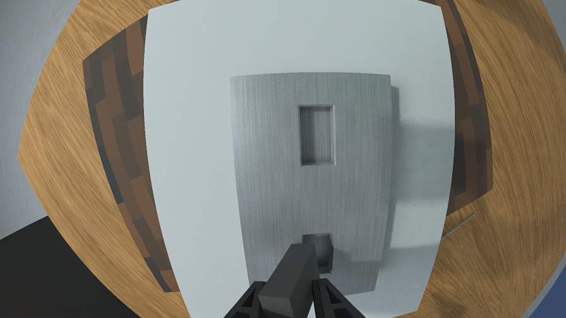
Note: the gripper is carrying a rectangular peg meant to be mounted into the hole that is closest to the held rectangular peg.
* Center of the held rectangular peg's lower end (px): (306, 262)
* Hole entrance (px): (317, 256)
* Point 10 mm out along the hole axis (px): (320, 269)
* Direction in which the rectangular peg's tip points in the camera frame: [0.33, -0.16, 0.93]
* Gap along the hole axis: 2.4 mm
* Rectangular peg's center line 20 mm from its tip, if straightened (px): (310, 293)
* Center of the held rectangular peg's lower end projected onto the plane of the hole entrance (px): (305, 259)
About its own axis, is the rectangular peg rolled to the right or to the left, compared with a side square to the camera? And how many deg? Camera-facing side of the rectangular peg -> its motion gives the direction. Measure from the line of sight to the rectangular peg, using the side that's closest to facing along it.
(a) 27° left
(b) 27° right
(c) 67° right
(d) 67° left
a
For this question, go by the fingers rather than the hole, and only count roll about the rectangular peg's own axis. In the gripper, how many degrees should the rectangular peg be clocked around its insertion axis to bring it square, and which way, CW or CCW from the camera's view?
9° CW
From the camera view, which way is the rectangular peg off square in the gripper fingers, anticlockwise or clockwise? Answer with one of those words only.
anticlockwise
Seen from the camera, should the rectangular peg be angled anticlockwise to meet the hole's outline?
No
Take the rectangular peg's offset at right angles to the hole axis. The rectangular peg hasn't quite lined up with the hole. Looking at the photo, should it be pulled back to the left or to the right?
It should be pulled back to the right.
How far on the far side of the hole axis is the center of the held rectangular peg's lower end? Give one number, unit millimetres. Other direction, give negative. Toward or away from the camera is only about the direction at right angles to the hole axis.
0.7
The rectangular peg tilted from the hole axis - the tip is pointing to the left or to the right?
Right
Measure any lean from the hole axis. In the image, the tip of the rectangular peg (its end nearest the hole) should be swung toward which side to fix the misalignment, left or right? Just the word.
left
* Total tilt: 19°
